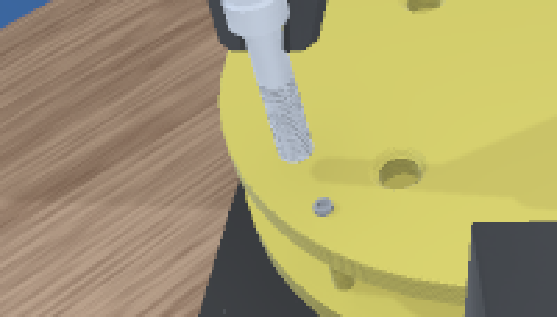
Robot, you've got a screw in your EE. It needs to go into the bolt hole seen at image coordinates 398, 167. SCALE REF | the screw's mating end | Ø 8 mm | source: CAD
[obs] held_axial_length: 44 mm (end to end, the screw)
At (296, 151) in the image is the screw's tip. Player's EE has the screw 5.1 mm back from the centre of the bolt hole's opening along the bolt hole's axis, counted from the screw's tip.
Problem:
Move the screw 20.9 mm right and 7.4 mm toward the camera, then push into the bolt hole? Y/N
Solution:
Yes. It's already straight, so go ahead.

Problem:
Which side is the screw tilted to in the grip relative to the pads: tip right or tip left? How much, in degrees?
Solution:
0°
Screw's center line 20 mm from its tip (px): (277, 83)
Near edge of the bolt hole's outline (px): (402, 182)
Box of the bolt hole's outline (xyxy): [376, 152, 419, 183]
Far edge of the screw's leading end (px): (294, 139)
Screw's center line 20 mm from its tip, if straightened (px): (277, 83)
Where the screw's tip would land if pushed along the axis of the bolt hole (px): (300, 166)
